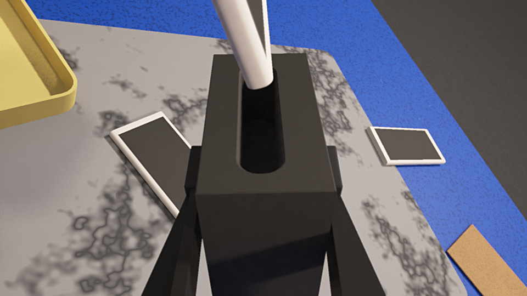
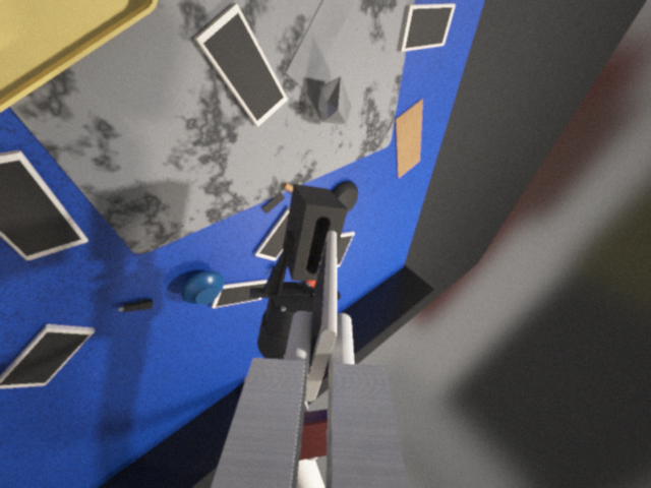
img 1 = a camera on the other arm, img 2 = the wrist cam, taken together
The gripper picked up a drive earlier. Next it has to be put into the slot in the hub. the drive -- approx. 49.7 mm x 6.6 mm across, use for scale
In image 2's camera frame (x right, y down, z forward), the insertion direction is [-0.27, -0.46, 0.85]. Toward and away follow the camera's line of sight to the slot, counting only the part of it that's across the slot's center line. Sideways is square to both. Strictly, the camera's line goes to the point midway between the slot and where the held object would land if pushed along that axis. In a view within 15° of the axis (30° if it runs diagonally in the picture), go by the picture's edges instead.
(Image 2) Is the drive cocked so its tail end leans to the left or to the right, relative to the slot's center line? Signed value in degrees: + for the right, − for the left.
-16
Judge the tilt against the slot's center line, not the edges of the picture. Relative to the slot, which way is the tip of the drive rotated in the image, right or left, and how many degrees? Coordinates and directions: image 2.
Right, 16 degrees
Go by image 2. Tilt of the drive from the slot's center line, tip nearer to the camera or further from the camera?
further
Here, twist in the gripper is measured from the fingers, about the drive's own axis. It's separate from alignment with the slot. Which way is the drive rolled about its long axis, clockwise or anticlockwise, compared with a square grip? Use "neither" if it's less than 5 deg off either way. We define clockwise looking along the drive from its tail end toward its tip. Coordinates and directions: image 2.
clockwise
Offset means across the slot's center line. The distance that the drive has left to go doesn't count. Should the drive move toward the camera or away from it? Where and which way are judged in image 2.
away
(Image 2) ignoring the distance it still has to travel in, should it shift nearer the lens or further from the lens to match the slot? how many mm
further from the lens, 2 mm
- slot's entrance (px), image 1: (259, 110)
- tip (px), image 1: (257, 35)
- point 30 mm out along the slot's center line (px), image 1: (258, 19)
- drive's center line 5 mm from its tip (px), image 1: (252, 19)
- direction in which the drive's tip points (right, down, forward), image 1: [0.30, 0.67, 0.68]
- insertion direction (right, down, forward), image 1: [0.00, 0.75, 0.66]
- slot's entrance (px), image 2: (317, 247)
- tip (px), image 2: (325, 259)
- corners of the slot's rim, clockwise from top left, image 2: (317, 216), (331, 218), (317, 274), (304, 273)
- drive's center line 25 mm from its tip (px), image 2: (324, 277)
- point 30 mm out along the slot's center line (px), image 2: (327, 265)
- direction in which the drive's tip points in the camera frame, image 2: [0.03, -0.46, 0.89]
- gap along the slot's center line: 24 mm
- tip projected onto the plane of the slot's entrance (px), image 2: (317, 244)
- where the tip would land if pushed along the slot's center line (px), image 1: (258, 105)
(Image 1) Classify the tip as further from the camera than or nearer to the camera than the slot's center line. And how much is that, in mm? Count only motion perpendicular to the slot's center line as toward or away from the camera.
2 mm further
